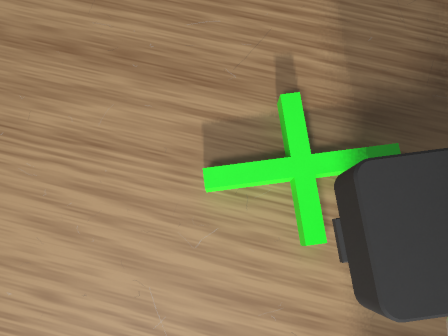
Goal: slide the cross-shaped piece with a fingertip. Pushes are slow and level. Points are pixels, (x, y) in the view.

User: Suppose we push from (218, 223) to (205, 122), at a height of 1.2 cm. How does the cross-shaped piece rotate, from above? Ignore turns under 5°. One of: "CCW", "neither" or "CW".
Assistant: CW
